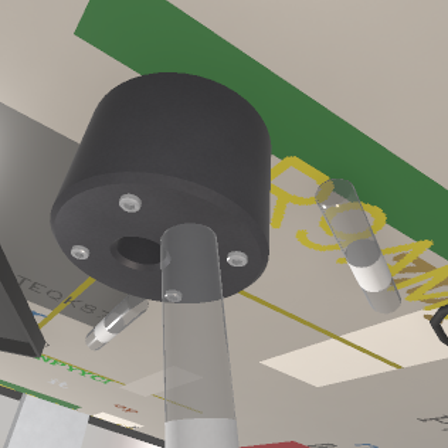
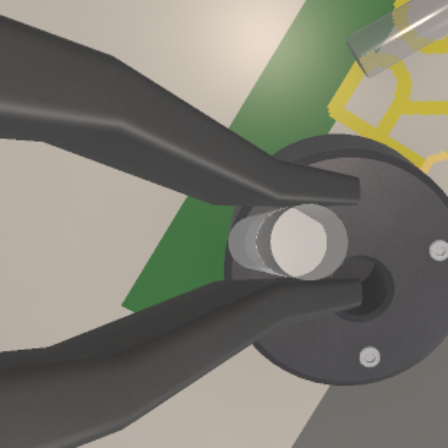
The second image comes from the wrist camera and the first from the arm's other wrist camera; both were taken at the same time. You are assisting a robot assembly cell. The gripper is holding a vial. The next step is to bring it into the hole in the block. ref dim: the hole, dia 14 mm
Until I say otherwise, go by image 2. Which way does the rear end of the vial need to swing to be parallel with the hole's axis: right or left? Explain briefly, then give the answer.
Tip at x=255, y=242
50 mm back along its center line: x=290, y=242
If it were straight, that would be at x=253, y=300
The difference has a component of 40.5 px right
At about 5.97 px/mm, that's 40.5 / 5.97 = 6.8 mm
Its rear end leans asin(6.8 / 50) = 8° that way, so its tip points left
Answer: left
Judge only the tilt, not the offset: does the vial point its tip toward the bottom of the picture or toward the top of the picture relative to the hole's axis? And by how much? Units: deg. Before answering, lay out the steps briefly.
Tip at x=255, y=242
50 mm back along its center line: x=290, y=242
If it were straight, that would be at x=253, y=300
The difference has a component of 53.9 px toward the top of the picture
At about 5.61 px/mm, that's 53.9 / 5.61 = 9.6 mm
Its rear end leans asin(9.6 / 50) = 11° that way, so its tip points toward the bottom of the picture
Answer: 11° down
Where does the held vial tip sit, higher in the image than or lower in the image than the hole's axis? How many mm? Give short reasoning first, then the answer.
Tip at x=255, y=242, hole at x=359, y=289
Gap along the axis ≈ 8.0 mm
Pushed straight in, it lands at x=255, y=235
Its miss has a component of 59.4 px toward the top of the picture
Scale that way ≈ 4.14 px/mm
Offset = 59.4 / 4.14 = 14.3 mm
Answer: 14.3 mm higher
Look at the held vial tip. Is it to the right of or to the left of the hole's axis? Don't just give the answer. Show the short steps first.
Tip at x=255, y=242, hole at x=359, y=289
Gap along the axis ≈ 8.0 mm
Pushed straight in, it lands at x=255, y=235
Its miss has a component of 100.5 px left
Scale that way ≈ 4.36 px/mm
Offset = 100.5 / 4.36 = 23.1 mm
Answer: left
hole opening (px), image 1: x=140, y=254
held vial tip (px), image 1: x=188, y=235
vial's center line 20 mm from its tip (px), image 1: x=194, y=331
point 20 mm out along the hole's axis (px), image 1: x=122, y=325
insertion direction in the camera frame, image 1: [0.18, -0.74, 0.65]
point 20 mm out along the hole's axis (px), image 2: x=368, y=311
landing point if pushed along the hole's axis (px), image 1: x=193, y=206
